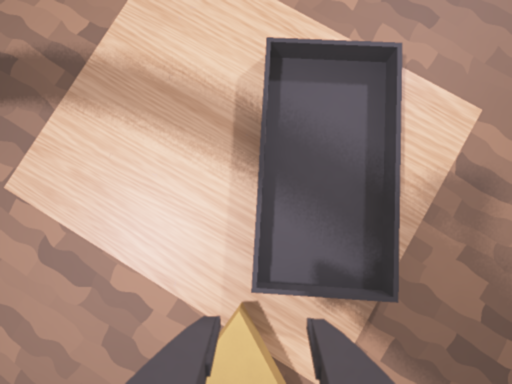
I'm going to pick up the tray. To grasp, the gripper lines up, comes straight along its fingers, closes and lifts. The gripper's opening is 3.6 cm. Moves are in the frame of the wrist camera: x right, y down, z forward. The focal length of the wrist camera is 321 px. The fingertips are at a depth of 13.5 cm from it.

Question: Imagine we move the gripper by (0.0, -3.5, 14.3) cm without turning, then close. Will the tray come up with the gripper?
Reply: Yes.

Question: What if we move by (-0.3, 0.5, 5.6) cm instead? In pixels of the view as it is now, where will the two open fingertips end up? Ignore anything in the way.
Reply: (225, 291) and (286, 292)

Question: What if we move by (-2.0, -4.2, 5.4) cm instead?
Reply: (197, 213) and (258, 214)
